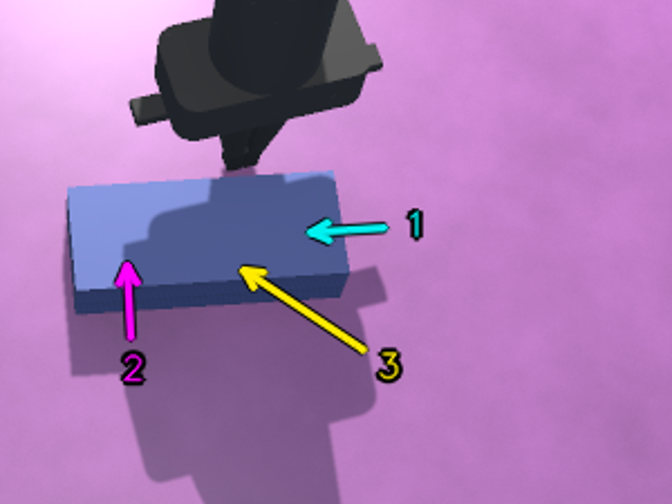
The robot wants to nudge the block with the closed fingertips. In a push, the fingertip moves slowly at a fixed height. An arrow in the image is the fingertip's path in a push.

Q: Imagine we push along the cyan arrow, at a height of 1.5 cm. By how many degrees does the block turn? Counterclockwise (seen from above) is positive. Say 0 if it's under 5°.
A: 0
